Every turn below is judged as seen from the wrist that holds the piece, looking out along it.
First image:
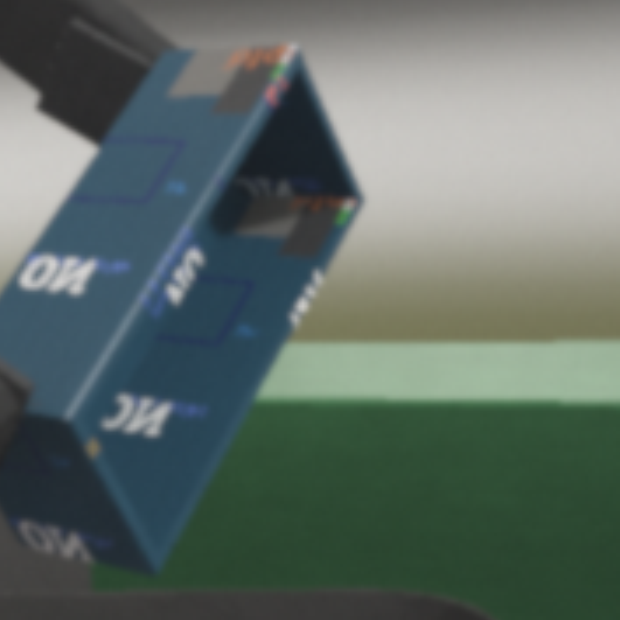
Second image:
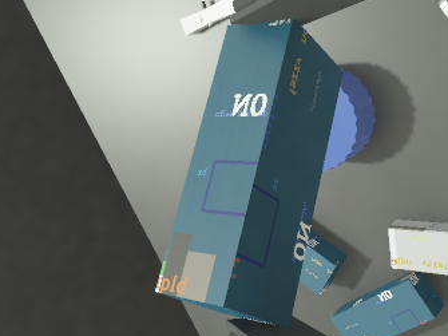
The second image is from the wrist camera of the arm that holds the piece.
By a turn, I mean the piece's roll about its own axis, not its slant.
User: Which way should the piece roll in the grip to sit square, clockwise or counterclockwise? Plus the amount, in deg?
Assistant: Counterclockwise, 21°

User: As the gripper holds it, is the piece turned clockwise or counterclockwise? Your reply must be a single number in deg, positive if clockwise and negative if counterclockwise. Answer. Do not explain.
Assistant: 21
